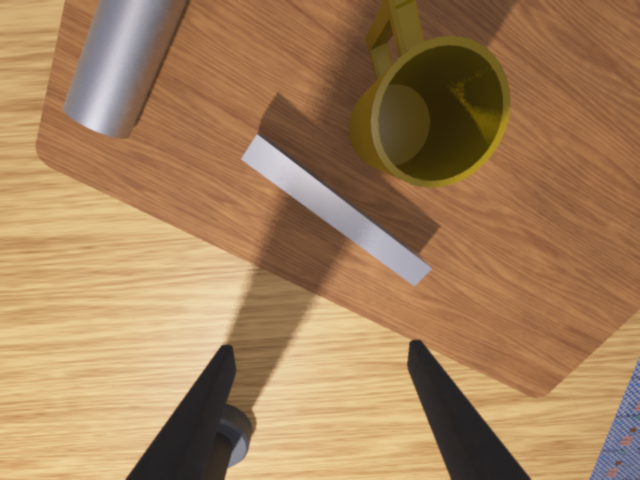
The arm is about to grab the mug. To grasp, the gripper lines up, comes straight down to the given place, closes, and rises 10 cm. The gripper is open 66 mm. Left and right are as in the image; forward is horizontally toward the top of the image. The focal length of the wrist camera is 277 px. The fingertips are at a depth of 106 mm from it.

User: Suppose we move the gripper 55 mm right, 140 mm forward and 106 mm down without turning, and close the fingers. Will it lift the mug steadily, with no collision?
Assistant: Yes.

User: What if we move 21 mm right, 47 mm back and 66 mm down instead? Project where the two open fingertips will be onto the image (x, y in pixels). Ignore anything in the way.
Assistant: [301, 341] and [401, 338]

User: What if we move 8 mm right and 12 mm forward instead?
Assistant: [252, 332] and [431, 328]
